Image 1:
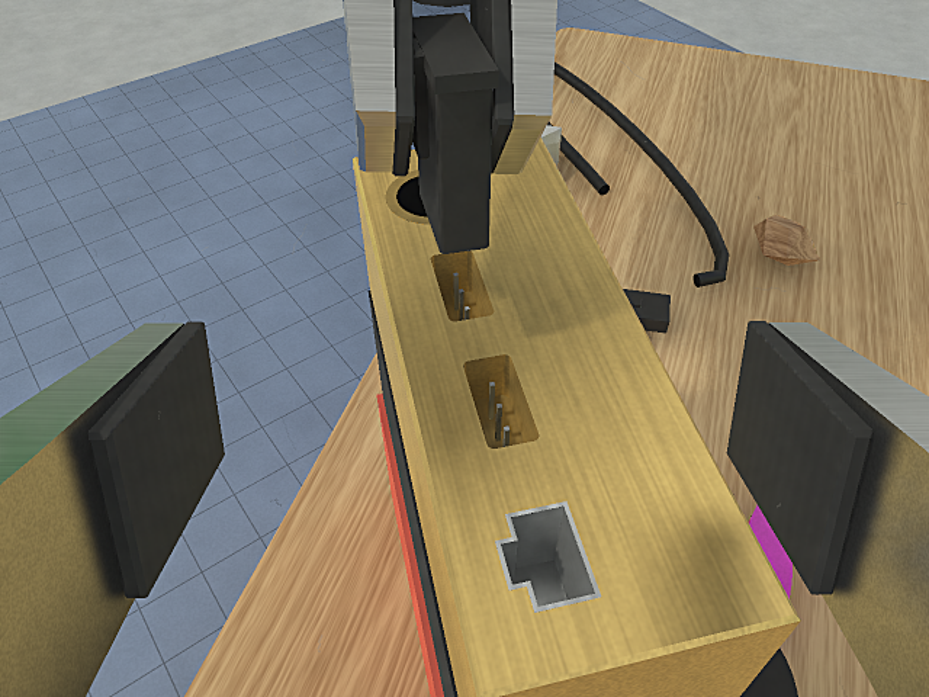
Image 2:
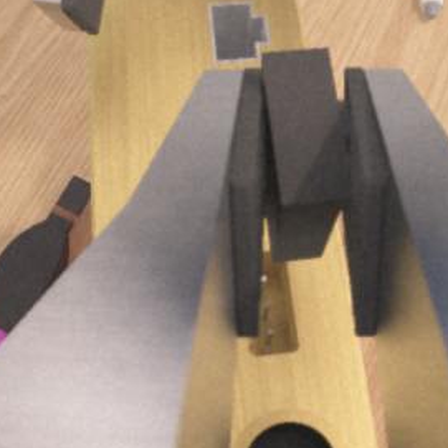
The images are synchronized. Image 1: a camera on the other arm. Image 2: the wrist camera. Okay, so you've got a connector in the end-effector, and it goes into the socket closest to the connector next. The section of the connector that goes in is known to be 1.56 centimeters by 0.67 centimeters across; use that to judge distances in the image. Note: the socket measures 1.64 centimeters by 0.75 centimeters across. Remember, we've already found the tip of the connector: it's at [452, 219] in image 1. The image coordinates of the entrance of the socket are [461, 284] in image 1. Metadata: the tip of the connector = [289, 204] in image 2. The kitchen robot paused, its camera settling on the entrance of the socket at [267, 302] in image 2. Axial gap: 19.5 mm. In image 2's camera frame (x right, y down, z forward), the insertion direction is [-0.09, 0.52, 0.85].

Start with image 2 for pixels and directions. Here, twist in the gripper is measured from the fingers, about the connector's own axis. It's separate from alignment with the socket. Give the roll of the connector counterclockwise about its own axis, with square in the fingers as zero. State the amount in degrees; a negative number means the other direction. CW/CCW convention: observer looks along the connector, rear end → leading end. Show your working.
Across its leading end, its midline runs from [264, 206] to [314, 201]
Square in the fingers, that would run from [263, 203] to [315, 204]
So it's rolled about 8° counterclockwise
Answer: +8
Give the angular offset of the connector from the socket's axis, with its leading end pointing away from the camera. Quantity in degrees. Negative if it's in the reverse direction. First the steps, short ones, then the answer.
Leading end at [289, 204]
20 mm back along its center line: [302, 141]
If it were straight, that would be at [304, 130]
The difference has a component of 11.0 px toward the camera
At about 8.19 px/mm, that's 11.0 / 8.19 = 1.3 mm
Its rear end leans asin(1.3 / 20) = 4° that way, so its leading end points away from the camera
Answer: +4
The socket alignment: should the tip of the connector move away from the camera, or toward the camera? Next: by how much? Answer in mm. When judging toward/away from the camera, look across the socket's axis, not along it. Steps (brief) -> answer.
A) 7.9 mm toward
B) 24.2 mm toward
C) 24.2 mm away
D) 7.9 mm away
Image 2: leading end at [289, 204], socket at [267, 302]
Image 1: leading end at [452, 219], socket at [461, 284]
Let g be the gap along the axis, d the offset away from image 2's camera, and s the offset to the right in image 2
s ≈ 0.2 mm
In image 2 it looks 13.1 mm out along the axis: 0.28 g + 0.96 d = 13.1
In image 1 it looks 8.9 mm out along the axis: 0.73 g - 0.68 d + 0.07 s = 8.9
Solving: g = 19.6 mm, d = 7.9 mm
Answer: A
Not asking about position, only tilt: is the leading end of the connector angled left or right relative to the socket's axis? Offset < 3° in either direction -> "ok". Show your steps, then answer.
Leading end at [289, 204]
20 mm back along its center line: [302, 141]
If it were straight, that would be at [304, 130]
The difference has a component of 0.0 px right
At about 9.37 px/mm, that's 0.0 / 9.37 = 0.0 mm
Its rear end leans asin(0.0 / 20) = 0° that way
Answer: ok
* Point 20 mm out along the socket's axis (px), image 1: [459, 183]
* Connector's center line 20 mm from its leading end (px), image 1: [450, 80]
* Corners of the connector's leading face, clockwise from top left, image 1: [418, 192], [463, 187], [490, 249], [440, 256]
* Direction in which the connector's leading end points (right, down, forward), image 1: [-0.01, 0.71, 0.70]
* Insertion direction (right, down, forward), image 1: [0.00, 0.67, 0.75]
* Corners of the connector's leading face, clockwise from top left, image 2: [257, 151], [306, 147], [323, 258], [271, 264]
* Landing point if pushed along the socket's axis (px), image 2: [279, 254]
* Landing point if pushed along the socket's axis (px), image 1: [455, 318]
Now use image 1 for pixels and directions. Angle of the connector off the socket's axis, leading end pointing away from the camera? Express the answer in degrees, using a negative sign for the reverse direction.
-4
